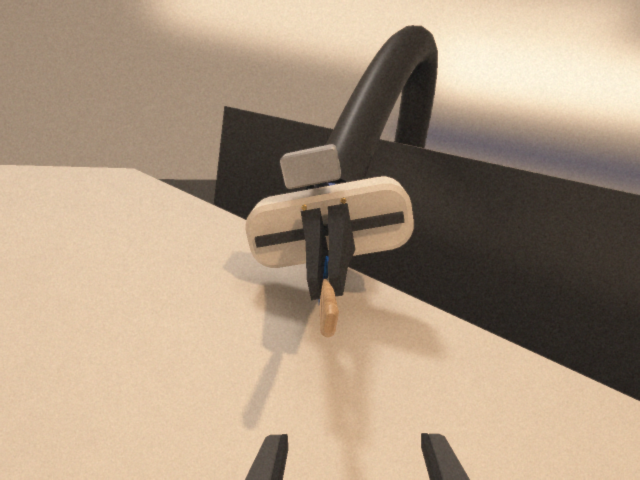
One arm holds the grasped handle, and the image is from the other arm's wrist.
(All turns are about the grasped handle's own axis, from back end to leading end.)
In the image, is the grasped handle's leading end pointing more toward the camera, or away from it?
toward

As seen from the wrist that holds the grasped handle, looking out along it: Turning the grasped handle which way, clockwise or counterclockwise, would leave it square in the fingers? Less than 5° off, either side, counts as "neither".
clockwise

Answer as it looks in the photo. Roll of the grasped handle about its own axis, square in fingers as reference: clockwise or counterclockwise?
clockwise
